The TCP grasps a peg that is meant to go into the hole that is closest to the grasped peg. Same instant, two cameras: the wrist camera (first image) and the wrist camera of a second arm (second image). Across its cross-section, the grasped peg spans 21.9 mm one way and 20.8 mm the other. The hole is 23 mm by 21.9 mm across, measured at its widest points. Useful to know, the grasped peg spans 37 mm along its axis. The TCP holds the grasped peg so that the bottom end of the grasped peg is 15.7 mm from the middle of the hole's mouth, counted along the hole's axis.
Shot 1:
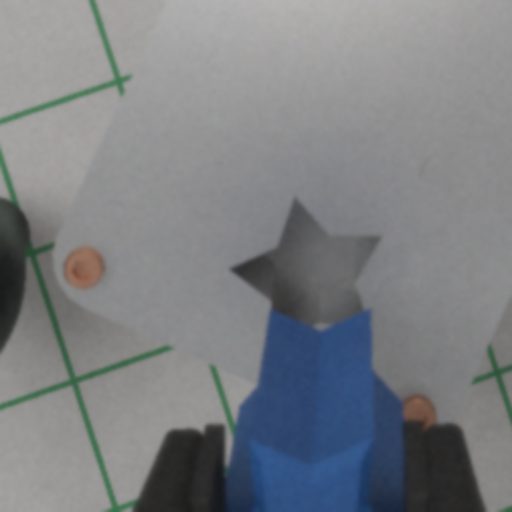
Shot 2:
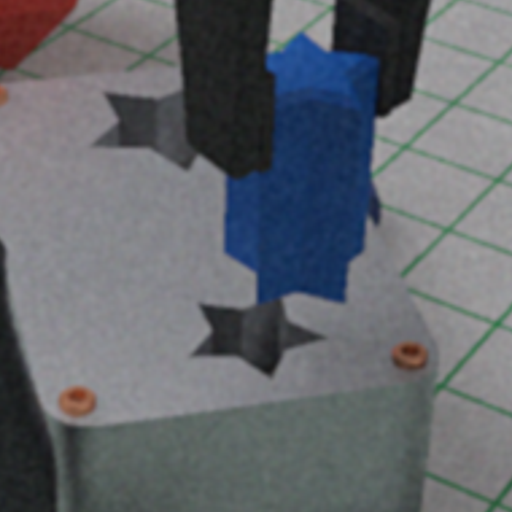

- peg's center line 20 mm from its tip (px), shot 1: [316, 449]

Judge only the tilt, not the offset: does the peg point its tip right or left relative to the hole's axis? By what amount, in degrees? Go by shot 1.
1° right
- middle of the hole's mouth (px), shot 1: [310, 277]
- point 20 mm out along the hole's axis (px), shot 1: [308, 330]
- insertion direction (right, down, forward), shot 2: [-0.03, 0.77, 0.63]

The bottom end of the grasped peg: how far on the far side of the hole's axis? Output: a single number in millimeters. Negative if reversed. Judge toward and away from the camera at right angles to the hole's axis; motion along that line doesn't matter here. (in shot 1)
7.4
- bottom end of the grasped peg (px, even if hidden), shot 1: [321, 373]

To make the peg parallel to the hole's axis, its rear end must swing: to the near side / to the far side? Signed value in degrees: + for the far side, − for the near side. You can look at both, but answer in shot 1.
-2
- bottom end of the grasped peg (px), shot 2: [295, 272]
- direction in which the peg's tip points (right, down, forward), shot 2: [-0.04, 0.74, 0.67]

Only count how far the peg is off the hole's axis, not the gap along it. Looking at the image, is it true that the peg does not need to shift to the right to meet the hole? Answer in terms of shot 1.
Yes
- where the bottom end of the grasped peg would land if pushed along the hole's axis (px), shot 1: [321, 329]
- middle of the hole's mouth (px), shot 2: [253, 333]
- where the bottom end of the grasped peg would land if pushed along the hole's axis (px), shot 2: [291, 352]

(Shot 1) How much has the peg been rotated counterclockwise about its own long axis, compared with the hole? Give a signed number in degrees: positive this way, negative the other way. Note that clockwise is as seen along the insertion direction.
25
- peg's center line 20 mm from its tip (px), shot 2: [301, 165]

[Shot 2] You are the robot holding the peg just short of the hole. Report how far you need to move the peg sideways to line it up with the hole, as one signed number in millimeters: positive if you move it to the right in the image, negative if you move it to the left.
-6.1 mm

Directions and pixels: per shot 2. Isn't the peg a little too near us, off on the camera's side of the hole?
Yes
